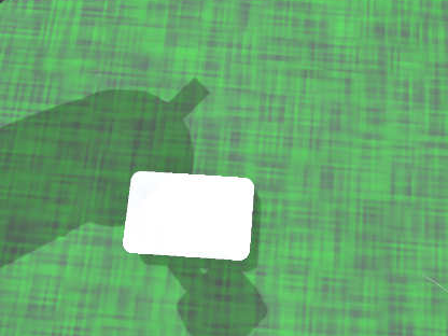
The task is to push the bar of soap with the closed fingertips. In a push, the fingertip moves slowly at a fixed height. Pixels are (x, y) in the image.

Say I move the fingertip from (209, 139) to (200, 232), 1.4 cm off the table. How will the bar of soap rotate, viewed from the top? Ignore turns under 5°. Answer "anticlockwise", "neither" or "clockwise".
clockwise
